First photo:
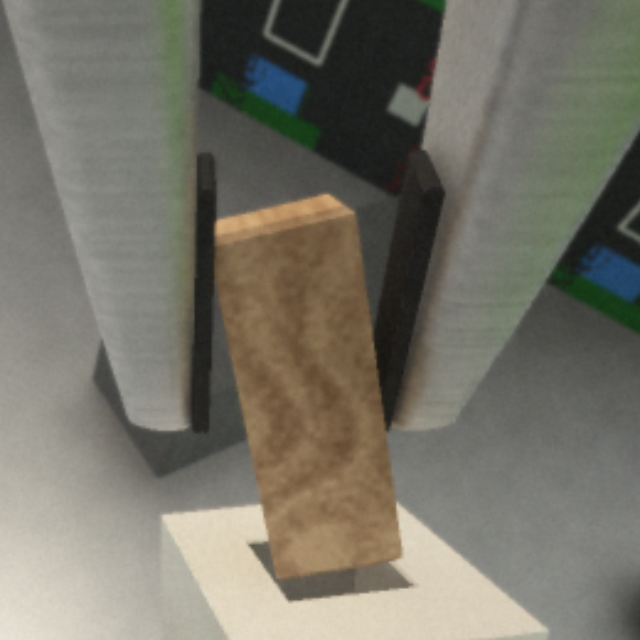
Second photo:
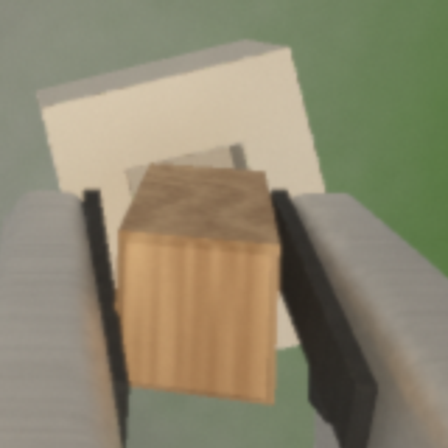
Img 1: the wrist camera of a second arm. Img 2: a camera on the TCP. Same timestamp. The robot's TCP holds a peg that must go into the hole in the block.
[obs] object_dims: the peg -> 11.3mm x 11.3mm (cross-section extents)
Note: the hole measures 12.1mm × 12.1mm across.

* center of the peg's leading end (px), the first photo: (331, 545)
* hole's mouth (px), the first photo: (327, 562)
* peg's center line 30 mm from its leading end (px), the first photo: (276, 226)
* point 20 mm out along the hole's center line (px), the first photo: (343, 359)
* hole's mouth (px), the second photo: (198, 214)
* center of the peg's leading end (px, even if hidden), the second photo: (205, 221)
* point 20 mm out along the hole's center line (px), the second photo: (245, 267)
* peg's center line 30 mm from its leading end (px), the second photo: (194, 314)
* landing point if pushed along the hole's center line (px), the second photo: (201, 216)
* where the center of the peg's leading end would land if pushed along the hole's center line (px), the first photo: (330, 563)

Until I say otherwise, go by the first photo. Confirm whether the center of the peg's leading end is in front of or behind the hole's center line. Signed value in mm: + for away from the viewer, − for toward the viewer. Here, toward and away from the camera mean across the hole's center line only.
0

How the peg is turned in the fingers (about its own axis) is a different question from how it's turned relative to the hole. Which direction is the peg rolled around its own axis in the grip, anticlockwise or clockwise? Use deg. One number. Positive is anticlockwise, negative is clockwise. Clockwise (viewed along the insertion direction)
-1.7

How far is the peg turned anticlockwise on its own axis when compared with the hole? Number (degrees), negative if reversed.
-15.6

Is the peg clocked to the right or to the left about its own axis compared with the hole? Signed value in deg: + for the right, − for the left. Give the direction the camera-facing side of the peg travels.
-15.6
